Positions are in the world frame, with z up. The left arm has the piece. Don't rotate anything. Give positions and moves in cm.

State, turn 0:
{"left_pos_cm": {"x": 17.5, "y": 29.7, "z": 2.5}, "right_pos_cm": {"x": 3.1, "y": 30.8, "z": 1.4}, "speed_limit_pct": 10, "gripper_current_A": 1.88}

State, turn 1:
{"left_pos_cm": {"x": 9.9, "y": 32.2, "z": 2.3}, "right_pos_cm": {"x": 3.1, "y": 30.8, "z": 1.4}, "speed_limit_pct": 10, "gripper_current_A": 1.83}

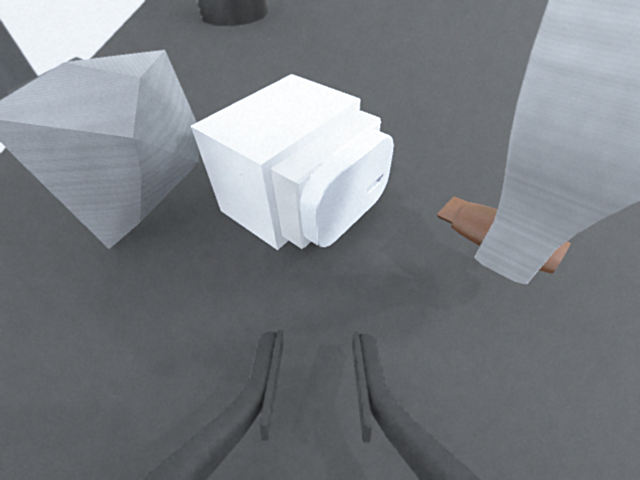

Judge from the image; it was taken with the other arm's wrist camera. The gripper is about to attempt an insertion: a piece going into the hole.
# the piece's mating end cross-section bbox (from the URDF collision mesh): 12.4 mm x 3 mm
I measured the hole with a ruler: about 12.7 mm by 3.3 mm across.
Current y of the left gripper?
32.2 cm
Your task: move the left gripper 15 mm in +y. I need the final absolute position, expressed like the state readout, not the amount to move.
{"x": 9.9, "y": 33.7, "z": 2.3}
